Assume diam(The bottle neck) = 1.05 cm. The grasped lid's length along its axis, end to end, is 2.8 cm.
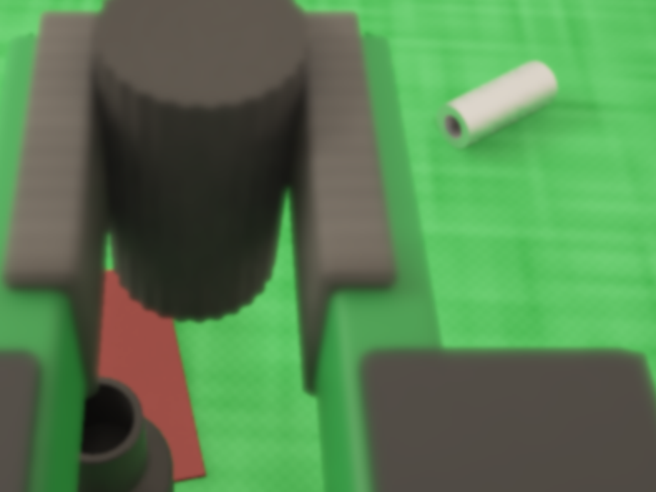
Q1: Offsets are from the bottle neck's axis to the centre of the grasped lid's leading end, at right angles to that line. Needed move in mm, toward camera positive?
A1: 4 mm
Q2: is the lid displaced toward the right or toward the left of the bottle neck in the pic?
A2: toward the right
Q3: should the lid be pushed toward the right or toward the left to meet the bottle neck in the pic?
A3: toward the left
